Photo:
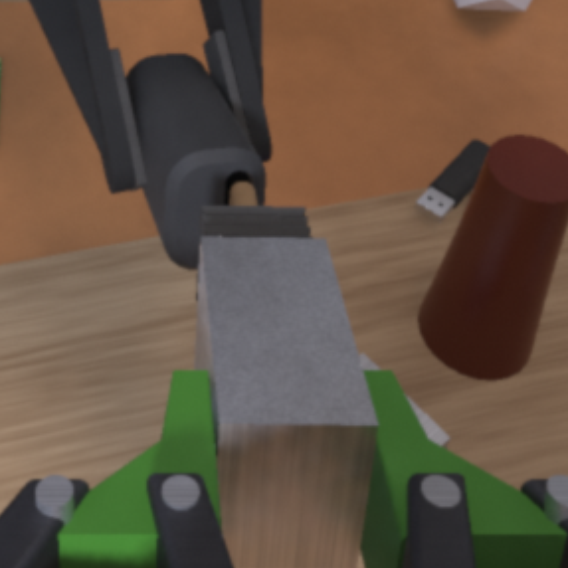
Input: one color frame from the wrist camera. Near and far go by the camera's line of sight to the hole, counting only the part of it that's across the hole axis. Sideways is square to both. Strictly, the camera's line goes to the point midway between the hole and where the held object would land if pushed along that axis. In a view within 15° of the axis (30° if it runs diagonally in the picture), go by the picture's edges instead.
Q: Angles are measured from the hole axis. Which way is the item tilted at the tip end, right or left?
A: Right
